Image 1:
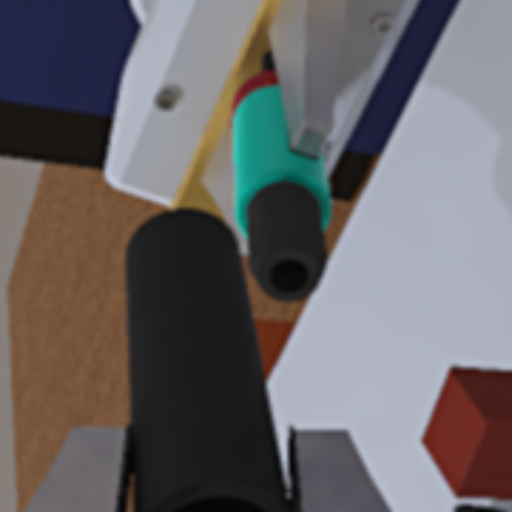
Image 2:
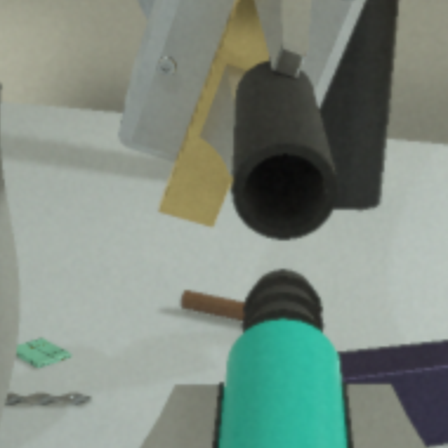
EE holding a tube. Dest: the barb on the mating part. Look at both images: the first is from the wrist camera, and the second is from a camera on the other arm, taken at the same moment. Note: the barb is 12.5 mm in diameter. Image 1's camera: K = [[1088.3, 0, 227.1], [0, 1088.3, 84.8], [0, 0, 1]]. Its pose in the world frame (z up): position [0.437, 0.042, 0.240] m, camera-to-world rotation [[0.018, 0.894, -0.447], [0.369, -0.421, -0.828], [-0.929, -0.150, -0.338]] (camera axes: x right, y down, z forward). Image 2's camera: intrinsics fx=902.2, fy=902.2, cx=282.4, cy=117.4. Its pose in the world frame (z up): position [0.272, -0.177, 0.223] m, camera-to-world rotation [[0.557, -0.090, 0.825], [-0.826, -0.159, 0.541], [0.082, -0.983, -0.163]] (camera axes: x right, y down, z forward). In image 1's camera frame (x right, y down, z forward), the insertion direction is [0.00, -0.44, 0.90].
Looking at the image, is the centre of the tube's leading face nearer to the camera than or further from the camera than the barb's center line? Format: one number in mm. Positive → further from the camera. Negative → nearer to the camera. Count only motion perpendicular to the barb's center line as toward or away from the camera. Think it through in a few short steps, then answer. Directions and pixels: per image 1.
Image 1: leading end at [182, 255], barb at [289, 276]
Image 2: leading end at [285, 192], barb at [282, 295]
Let g be the gap along the axis, d the offset away from image 1's camera, and s the offset to the right in image 1
s ≈ -15.8 mm
In image 1 it looks -4.3 mm out along the axis: 0.59 g + 0.8 d + 0.06 s = -4.3
In image 2 it looks 15.8 mm out along the axis: 0.56 g - 0.32 d - 0.76 s = 15.8
Solving: g = 3.1 mm, d = -6.5 mm
Final answer: -6.5

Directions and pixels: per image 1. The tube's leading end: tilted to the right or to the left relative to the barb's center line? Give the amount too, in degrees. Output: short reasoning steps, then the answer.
Leading end at [182, 255]
30 mm back along its center line: [198, 397]
If it were straight, that would be at [174, 399]
The difference has a component of 24.1 px to the right
At about 8.22 px/mm, that's 24.1 / 8.22 = 2.9 mm
Its rear end leans asin(2.9 / 30) = 6° that way, so its leading end points to the left
Final answer: 6° left

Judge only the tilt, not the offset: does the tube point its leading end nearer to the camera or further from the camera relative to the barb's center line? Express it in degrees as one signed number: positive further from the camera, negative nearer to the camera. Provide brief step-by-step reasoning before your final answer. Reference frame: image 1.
If it were straight, the tube would be seen about 35° from end-on
It's seen about 35° from end-on
Its rear end leans 35 - 35 = 0°
Final answer: 0
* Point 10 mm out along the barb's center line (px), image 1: [293, 318]
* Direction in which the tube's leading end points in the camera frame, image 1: [-0.10, -0.44, 0.89]
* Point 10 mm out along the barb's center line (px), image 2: [282, 261]
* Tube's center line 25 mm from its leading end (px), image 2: [279, 140]
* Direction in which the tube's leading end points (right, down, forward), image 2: [0.04, 0.31, -0.95]
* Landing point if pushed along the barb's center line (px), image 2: [285, 201]
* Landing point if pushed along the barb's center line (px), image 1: [183, 243]

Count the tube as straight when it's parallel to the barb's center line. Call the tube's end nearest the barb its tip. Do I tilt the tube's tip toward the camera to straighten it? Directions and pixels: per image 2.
No.

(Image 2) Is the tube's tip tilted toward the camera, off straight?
Yes.
